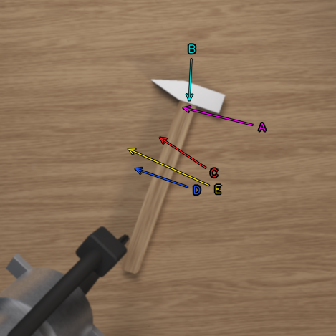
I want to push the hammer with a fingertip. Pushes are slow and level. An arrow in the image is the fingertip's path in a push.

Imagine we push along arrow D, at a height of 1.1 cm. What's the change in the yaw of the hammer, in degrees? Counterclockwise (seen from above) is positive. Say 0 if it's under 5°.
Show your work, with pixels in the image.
The push goes from (187, 186) to (135, 168).
In the image, it goes mostly left.
The center of mass is at (188, 108).
The push's line passes below the center of mass.
Pushing left, below the center of mass, turns it clockwise.
Answer: -25
